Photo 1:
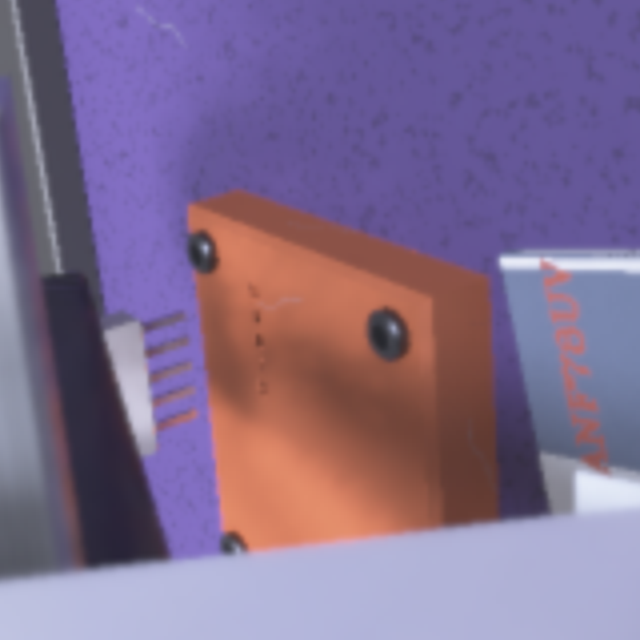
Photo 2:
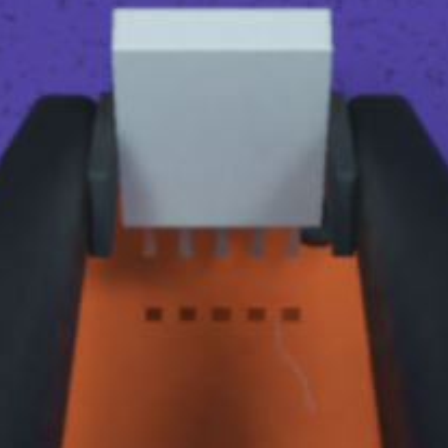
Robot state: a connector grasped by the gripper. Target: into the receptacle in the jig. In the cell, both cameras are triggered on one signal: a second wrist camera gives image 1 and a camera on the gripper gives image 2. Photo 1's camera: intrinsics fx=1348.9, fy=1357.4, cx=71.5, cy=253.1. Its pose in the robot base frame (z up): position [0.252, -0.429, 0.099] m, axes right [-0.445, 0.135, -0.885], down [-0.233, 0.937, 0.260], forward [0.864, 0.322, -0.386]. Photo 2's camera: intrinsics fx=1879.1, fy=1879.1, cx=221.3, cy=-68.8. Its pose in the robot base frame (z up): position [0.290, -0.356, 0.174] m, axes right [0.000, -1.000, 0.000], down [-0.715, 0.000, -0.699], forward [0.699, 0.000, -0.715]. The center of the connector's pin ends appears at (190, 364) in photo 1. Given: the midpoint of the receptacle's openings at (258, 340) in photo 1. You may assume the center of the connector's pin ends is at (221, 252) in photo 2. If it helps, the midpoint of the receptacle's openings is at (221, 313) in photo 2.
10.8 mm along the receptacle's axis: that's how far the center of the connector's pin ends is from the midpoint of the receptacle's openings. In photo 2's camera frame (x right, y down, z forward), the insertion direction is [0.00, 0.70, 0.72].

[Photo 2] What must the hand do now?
It's lined up and straight, so slide it straight in.
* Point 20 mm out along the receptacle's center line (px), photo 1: (129, 384)
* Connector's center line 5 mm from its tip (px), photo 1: (157, 375)
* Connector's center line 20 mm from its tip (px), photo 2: (221, 125)
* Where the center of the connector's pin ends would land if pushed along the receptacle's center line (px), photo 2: (221, 313)
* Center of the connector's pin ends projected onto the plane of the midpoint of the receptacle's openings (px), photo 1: (258, 340)
